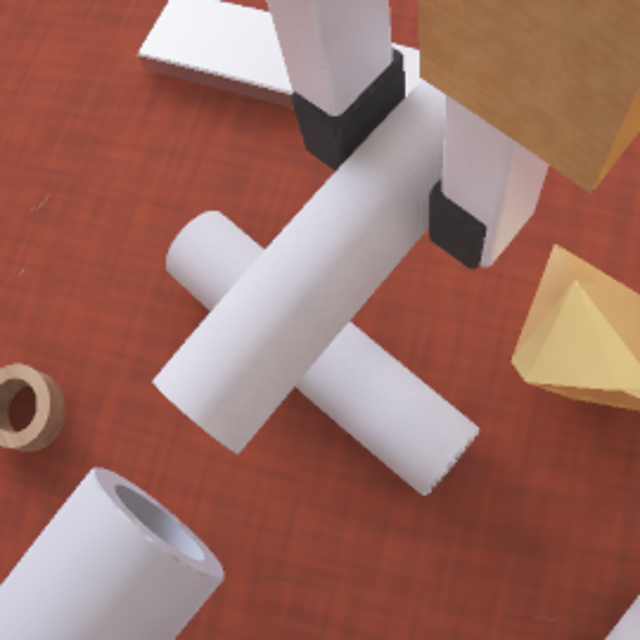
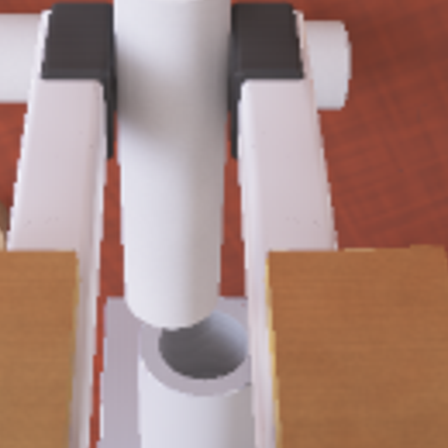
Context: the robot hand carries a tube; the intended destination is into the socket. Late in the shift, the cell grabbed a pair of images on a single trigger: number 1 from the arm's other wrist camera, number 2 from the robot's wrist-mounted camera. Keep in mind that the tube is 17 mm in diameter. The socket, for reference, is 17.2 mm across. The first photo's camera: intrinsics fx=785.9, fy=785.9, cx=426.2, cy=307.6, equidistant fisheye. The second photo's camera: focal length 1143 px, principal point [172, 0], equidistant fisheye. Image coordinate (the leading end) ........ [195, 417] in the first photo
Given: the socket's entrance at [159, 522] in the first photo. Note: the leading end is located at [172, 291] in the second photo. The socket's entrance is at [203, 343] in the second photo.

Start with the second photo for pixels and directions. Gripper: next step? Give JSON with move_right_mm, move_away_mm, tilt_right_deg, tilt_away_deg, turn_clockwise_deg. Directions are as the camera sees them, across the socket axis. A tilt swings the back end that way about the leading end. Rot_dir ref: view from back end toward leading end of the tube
{"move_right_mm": 6.0, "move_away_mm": 0.2, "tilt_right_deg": 0, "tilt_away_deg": 0, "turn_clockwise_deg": 0}
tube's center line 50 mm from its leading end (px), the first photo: [404, 175]
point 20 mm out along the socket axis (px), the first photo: [243, 420]
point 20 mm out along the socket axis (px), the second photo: [205, 276]
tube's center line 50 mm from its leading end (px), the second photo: [172, 79]
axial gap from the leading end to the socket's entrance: 16 mm
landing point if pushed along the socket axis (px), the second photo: [172, 344]
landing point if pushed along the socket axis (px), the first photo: [131, 495]
